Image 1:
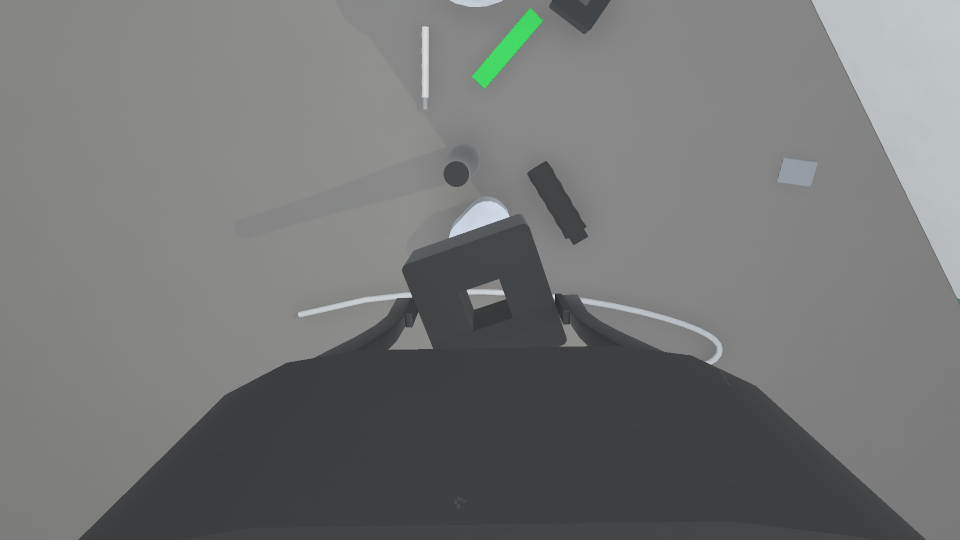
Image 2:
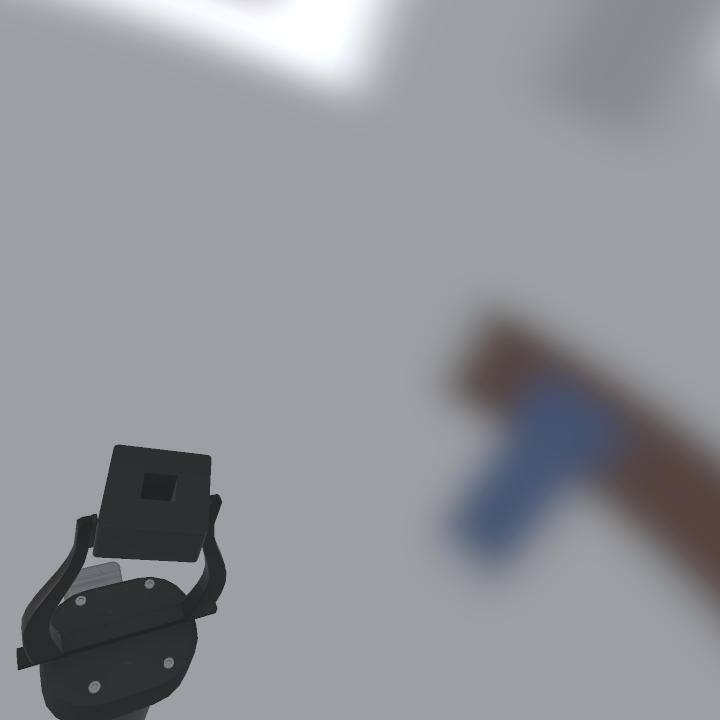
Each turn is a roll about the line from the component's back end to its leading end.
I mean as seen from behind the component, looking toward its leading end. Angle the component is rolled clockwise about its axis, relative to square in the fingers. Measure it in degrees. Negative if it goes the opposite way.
-18
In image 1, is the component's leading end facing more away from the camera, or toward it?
away
